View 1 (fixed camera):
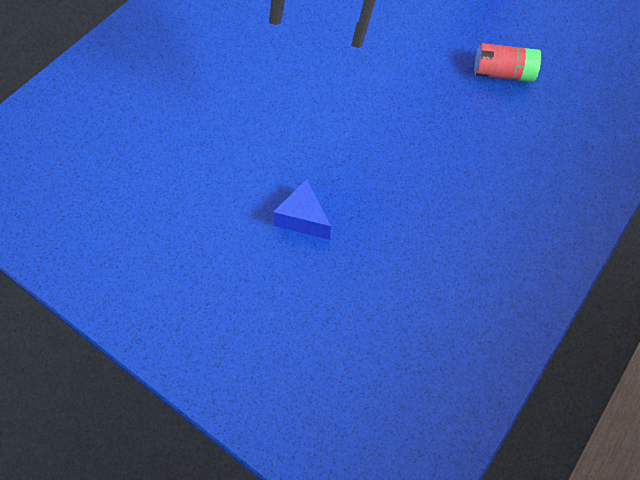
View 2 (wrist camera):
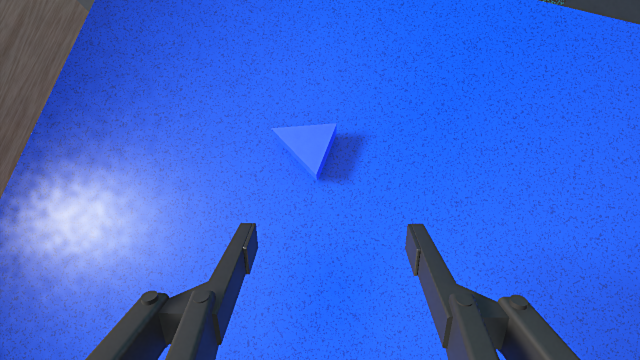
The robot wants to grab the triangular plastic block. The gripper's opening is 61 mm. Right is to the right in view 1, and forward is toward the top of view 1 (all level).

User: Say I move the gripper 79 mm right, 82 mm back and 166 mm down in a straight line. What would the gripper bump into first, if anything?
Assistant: The table
